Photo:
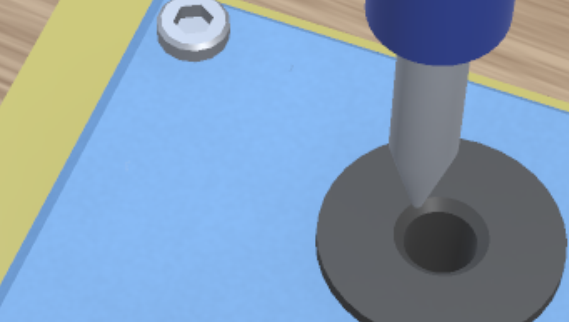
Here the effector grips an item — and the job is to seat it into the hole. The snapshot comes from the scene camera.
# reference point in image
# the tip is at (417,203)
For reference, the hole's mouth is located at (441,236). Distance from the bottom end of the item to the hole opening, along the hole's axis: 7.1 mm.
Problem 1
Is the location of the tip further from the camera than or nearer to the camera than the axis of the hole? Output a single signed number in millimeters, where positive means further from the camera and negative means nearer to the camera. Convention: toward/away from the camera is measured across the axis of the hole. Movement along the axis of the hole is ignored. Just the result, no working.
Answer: -2.0
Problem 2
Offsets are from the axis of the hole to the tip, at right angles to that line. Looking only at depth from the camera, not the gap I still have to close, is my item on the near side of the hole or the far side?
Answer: It's on the near side.
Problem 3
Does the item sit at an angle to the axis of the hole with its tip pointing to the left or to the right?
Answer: Right
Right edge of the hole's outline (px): (478,242)
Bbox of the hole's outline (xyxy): [404, 205, 478, 267]
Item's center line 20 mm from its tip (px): (433,54)
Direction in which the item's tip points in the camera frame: [0.05, 0.55, 0.83]
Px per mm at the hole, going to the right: 11.6
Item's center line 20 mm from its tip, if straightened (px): (440,55)
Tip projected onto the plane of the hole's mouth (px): (409,250)
